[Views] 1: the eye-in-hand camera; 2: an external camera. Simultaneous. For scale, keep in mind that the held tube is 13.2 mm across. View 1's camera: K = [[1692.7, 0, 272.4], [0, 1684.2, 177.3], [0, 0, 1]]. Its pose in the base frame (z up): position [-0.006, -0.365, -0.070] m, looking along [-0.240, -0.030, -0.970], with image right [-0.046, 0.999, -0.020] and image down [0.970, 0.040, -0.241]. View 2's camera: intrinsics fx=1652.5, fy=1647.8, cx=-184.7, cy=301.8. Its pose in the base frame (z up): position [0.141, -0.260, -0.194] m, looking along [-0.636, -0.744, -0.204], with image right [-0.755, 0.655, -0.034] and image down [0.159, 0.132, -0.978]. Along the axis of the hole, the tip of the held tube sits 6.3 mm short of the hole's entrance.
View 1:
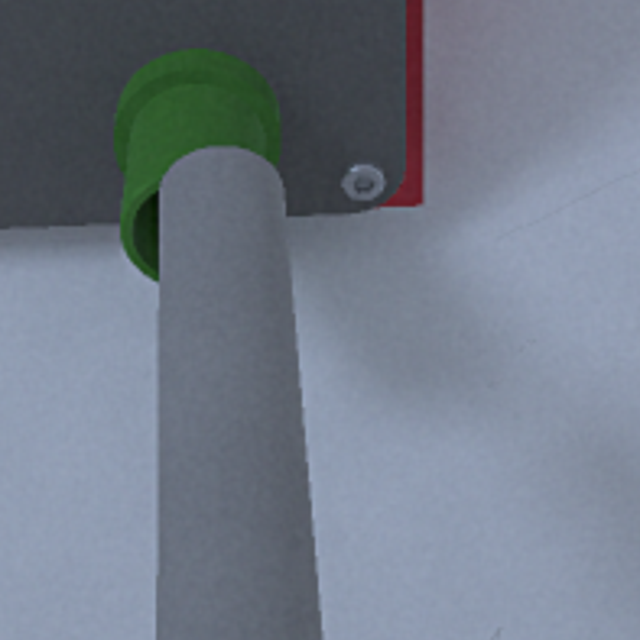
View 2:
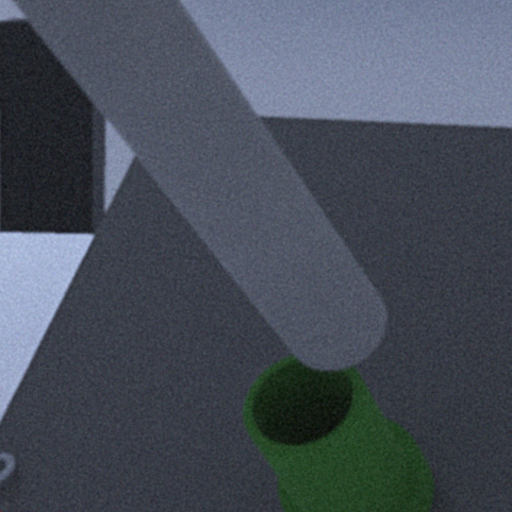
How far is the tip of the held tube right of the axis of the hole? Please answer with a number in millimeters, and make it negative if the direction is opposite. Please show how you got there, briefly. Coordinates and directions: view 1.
Tip at [221, 195], hole at [193, 233]
Gap along the axis ≈ 6.3 mm
Pushed straight in, it lands at [222, 165]
Its miss has a component of 26.6 px right
Scale that way ≈ 9.12 px/mm
Offset = 26.6 / 9.12 = 2.9 mm
Answer: +2.9
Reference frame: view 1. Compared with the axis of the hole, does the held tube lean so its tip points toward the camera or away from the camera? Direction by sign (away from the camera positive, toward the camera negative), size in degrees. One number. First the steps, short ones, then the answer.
Tip at [221, 195]
50 mm back along its center line: [237, 575]
If it were straight, that would be at [214, 525]
The difference has a component of 52.2 px away from the camera
At about 9.06 px/mm, that's 52.2 / 9.06 = 5.8 mm
Its rear end leans asin(5.8 / 50) = 7° that way, so its tip points toward the camera
Answer: -7
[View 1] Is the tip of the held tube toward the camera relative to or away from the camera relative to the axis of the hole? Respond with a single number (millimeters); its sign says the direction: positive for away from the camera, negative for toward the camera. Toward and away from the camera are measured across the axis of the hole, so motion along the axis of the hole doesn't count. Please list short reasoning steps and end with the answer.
View 1: tip at [221, 195], hole at [193, 233]
View 2: tip at [336, 325], hole at [301, 401]
Let g be the gap along the axis, d the offset away from view 1's camera, and s the offset to the right in view 1
s ≈ 2.9 mm
In view 1 it looks -4.1 mm out along the axis: 0.55 g + 0.83 d - 0.01 s = -4.1
In view 2 it looks 6.3 mm out along the axis: 0.61 g - 0.48 d - 0.63 s = 6.3
Solving: g = 6.2 mm, d = -9.0 mm
Answer: -9.0
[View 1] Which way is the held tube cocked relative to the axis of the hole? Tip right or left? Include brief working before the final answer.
Tip at [221, 195]
50 mm back along its center line: [237, 575]
If it were straight, that would be at [214, 525]
The difference has a component of 25.1 px right
At about 12.34 px/mm, that's 25.1 / 12.34 = 2.0 mm
Its rear end leans asin(2.0 / 50) = 2° that way, so its tip points left
Answer: left
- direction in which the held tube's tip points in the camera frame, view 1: [-0.05, -0.62, 0.78]
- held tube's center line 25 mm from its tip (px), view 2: [267, 231]
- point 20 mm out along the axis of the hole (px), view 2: [248, 317]
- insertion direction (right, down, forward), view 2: [0.52, 0.56, 0.64]
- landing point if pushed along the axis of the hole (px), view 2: [351, 351]
